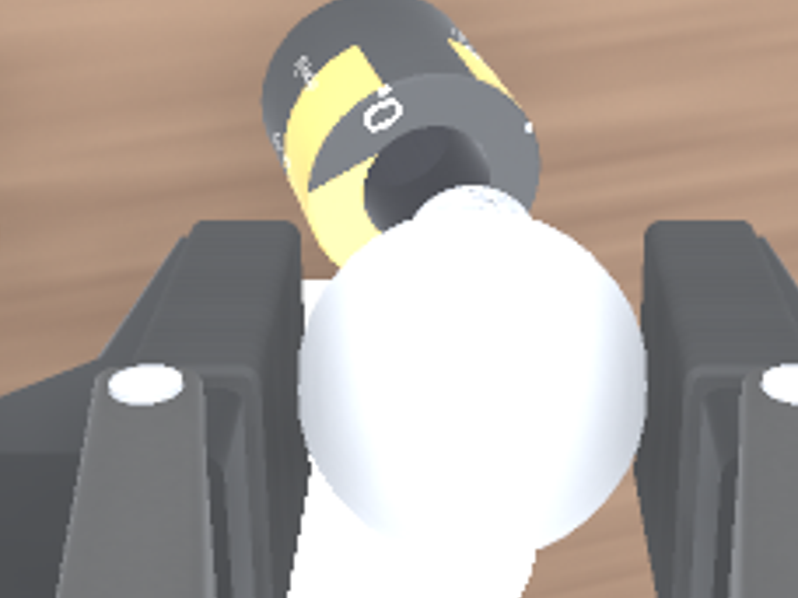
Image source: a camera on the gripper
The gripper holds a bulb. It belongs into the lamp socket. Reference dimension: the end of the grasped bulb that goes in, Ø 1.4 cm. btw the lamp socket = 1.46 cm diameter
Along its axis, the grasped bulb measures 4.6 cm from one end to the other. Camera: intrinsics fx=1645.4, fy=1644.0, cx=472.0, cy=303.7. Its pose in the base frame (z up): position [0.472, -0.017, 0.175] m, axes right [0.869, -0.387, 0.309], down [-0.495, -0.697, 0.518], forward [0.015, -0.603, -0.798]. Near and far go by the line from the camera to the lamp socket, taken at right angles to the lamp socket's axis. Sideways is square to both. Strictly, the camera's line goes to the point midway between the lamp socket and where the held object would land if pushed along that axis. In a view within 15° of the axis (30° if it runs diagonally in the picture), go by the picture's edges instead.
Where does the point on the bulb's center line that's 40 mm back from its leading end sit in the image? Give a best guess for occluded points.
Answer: [472, 433]

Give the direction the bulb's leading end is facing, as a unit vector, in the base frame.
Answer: [0.21, -0.28, -0.94]

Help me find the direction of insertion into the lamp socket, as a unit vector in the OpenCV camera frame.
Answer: [-0.31, -0.52, 0.80]

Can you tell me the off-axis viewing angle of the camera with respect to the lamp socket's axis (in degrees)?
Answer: 33°

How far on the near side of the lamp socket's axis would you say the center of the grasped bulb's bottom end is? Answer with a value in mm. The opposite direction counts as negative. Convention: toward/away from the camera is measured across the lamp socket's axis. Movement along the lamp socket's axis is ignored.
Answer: +1.3

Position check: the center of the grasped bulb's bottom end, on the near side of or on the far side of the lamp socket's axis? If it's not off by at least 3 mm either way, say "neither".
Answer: neither

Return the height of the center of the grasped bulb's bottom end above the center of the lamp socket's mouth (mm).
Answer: 16.1 mm

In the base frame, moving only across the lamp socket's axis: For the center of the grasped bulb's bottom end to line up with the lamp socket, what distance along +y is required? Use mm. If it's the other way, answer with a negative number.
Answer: -1.4

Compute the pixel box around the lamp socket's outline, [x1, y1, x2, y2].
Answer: [362, 126, 490, 245]

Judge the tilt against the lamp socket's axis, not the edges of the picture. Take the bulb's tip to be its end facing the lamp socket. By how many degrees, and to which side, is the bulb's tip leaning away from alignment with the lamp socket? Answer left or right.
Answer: 11 degrees, right

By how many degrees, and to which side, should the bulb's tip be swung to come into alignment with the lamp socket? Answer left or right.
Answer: 11 degrees, left

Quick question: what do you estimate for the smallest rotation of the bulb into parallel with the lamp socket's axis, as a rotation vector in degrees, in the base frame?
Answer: [16, 12, 0]

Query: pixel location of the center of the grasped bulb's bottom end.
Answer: [472, 247]

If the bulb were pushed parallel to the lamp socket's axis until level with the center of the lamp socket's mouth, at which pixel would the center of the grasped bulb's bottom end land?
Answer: [426, 174]

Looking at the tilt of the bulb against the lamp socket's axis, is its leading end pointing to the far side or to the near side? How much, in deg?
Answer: Far side, 17°

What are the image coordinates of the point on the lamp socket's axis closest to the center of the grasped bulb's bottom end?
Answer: [472, 260]

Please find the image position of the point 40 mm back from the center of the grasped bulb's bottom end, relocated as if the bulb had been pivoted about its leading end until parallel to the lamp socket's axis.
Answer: [624, 489]
